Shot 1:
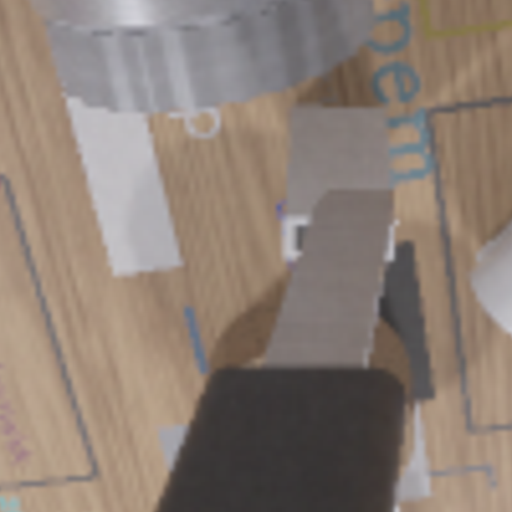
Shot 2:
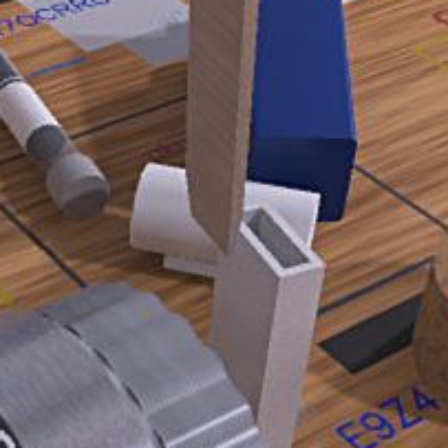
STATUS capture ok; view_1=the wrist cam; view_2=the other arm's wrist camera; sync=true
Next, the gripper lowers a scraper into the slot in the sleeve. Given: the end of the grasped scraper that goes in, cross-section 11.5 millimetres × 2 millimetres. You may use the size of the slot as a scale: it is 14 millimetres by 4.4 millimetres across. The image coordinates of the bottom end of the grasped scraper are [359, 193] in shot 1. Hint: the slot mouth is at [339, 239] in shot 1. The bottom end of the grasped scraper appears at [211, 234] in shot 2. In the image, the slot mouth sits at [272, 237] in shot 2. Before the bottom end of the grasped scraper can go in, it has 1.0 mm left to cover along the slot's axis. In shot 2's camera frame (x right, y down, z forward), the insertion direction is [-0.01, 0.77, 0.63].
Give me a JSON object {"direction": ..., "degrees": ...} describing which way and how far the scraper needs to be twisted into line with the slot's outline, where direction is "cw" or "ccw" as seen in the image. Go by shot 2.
{"direction": "cw", "degrees": 6}
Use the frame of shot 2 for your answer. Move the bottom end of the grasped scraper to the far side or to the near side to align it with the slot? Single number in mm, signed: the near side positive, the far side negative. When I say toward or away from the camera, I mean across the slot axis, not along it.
-2.6
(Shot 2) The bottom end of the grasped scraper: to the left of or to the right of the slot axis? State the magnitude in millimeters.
Left, 8.6 mm
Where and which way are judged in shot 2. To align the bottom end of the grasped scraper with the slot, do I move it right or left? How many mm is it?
Right, 8.6 mm
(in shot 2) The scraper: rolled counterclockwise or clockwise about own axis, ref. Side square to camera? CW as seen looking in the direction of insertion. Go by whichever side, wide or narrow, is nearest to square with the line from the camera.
Counterclockwise
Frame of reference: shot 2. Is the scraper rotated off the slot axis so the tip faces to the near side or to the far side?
Far side
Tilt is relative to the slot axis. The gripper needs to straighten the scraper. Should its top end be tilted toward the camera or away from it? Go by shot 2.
away
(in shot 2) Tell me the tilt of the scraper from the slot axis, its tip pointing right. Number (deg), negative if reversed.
+2
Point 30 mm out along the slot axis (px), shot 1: [341, 347]
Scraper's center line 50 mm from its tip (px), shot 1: [321, 339]
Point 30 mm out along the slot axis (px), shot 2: [300, 53]
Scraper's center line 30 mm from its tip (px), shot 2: [219, 69]
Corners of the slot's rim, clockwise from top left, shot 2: [235, 213], [262, 206], [311, 261], [283, 269]
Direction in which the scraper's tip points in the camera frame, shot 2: [0.06, 0.67, 0.74]
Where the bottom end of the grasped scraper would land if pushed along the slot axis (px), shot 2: [211, 240]
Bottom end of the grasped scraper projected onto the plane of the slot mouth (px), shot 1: [358, 189]
